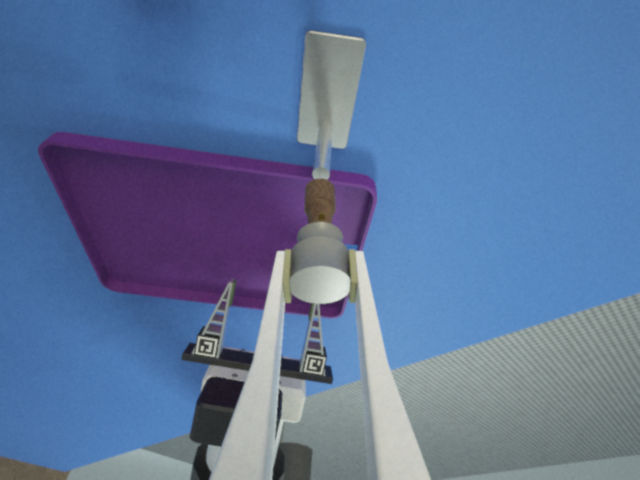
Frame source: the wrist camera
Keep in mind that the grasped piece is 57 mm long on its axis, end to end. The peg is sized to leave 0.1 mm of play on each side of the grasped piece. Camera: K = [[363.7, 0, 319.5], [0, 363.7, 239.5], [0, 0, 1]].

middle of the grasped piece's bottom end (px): [319, 189]
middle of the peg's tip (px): [321, 174]
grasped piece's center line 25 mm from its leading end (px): [319, 226]
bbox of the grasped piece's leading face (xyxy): [305, 177, 334, 201]
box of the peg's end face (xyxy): [312, 167, 329, 181]
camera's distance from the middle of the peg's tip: 18.7 cm
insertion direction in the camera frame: [0.06, -0.70, 0.71]
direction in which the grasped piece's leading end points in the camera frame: [0.00, -0.73, 0.68]
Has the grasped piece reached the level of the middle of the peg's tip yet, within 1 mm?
no
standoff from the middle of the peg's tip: 12.1 mm
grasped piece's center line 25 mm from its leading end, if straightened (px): [316, 224]
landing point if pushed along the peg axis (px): [321, 175]
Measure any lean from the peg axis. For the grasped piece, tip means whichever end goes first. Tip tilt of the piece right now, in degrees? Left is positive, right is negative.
+4°
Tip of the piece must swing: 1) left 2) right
2
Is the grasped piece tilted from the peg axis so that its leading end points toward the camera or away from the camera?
toward
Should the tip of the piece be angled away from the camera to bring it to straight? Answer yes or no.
yes
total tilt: 4°
